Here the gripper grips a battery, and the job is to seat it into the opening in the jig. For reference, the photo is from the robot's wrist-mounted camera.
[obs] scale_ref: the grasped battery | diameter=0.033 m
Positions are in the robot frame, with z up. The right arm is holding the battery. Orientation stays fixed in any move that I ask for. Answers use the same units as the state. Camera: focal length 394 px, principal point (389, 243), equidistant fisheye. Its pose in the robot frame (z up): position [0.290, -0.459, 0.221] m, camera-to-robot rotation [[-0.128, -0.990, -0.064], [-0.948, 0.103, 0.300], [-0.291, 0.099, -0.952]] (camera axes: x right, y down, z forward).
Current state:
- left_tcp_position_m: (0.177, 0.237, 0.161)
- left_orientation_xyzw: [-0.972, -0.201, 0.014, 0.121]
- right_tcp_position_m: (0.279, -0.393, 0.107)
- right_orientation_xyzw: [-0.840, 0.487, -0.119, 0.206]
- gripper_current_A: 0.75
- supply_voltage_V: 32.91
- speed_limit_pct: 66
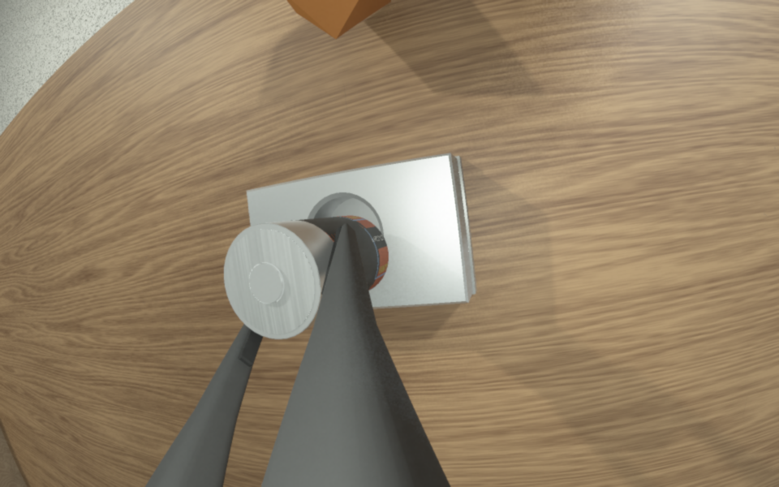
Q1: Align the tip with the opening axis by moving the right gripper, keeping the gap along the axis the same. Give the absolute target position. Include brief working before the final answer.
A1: Now at (0.279, -0.393, 0.107)
Move by (0.008, 0.007, 0.000)
x: 0.279 + 0.008 = 0.287
y: -0.393 + 0.007 = -0.386
z: 0.107 + 0.000 = 0.107
Final answer: (0.287, -0.386, 0.107)
